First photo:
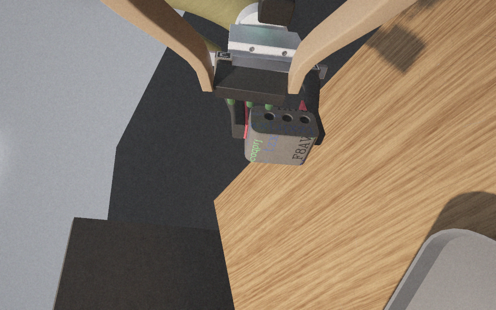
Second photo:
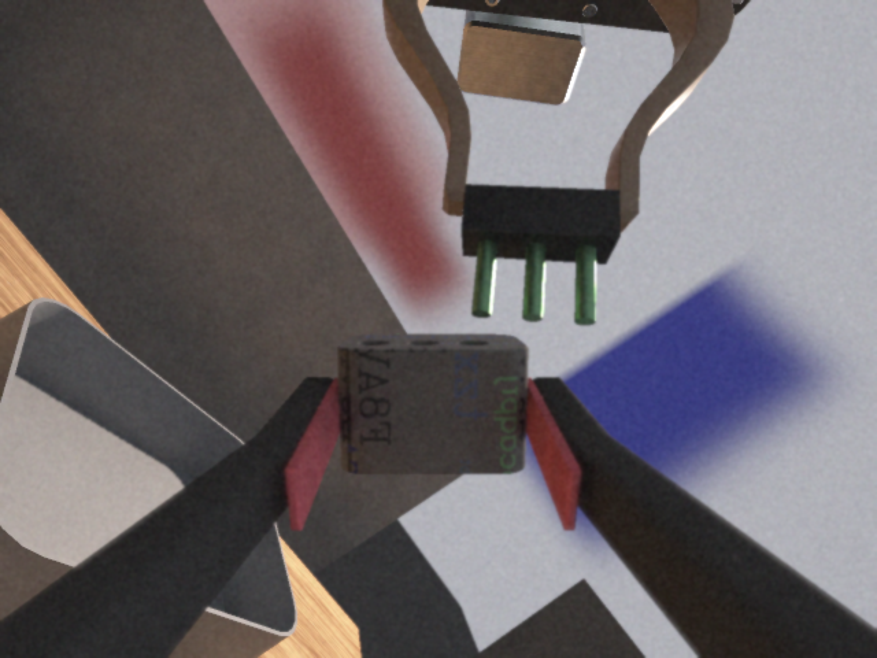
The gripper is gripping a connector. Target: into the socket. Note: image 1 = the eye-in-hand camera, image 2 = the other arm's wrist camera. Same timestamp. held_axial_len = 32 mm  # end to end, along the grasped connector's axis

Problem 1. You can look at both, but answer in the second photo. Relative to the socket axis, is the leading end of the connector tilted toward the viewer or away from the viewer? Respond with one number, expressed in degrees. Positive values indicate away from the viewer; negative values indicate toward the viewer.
-28.6
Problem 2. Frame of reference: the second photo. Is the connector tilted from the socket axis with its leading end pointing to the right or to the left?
left
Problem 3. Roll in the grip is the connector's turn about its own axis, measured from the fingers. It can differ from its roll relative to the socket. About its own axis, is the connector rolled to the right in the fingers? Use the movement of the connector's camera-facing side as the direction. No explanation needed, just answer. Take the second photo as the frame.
no
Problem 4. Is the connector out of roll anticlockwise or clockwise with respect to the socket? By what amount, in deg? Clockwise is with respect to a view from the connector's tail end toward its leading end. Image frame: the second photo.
6.9° clockwise
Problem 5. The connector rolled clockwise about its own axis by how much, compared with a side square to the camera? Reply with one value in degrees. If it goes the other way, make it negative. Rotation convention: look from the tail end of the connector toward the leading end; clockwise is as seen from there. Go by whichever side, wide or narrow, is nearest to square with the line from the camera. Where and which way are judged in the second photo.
-4.7
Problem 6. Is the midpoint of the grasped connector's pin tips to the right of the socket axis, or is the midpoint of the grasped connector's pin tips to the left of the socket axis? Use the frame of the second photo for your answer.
right
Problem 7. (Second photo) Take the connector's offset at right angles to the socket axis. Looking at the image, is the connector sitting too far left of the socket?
No
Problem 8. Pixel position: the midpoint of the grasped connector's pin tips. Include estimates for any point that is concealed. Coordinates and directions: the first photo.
[250, 104]
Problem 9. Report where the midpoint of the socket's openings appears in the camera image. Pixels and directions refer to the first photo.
[287, 117]
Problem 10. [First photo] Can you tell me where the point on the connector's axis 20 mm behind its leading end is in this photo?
[250, 90]
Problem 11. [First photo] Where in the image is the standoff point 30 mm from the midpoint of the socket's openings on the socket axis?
[300, 78]
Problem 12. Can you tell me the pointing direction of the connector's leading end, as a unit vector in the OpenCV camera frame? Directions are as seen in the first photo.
[0.00, 0.18, 0.98]
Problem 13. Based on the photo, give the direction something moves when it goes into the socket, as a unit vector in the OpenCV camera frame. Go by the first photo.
[-0.13, 0.62, 0.77]
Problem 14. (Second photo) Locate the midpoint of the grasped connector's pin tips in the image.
[532, 318]
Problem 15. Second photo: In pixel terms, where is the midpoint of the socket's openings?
[423, 342]
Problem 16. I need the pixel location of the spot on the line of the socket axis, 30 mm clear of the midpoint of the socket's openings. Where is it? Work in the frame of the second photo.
[423, 215]
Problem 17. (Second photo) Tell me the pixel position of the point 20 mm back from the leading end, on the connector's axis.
[536, 244]
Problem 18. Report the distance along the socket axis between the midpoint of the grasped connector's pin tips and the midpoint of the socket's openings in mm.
6.2 mm
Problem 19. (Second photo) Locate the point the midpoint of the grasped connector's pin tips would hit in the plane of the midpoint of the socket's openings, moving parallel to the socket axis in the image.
[531, 344]
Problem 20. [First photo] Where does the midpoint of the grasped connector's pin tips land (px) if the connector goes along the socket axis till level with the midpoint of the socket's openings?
[248, 111]
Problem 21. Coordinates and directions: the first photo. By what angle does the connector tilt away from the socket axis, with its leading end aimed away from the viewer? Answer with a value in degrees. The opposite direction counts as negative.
+28.9
